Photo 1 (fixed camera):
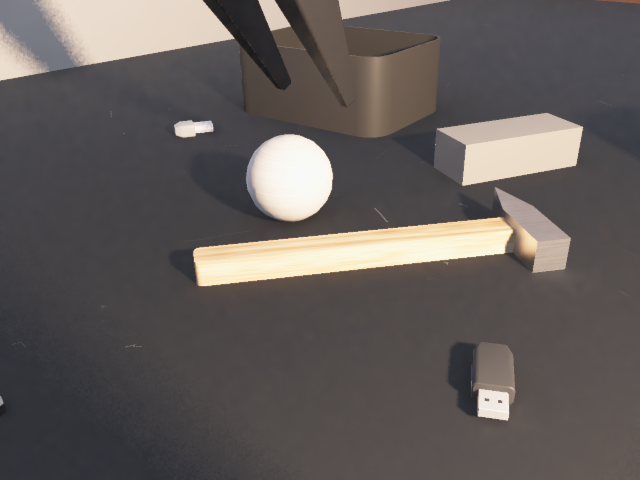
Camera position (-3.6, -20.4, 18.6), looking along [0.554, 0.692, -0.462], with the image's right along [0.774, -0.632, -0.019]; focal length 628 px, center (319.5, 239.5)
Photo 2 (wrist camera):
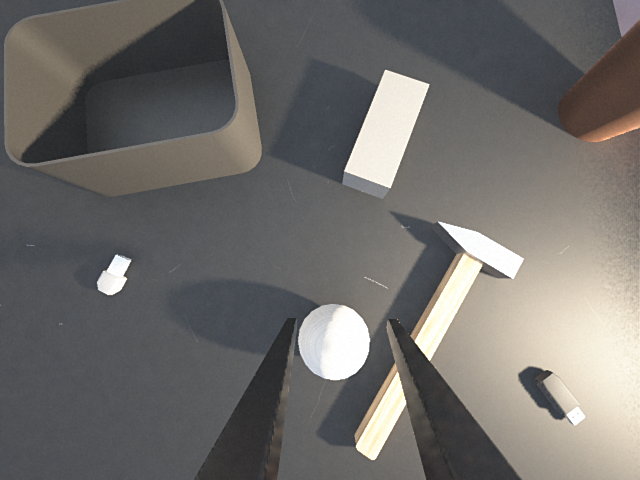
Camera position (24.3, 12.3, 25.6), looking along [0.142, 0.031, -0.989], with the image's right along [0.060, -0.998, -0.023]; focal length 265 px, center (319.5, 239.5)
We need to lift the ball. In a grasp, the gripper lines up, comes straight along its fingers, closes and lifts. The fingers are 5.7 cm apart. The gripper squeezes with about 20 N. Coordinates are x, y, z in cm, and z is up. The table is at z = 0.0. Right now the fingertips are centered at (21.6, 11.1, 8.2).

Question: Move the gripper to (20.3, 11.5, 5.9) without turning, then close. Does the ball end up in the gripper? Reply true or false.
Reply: false
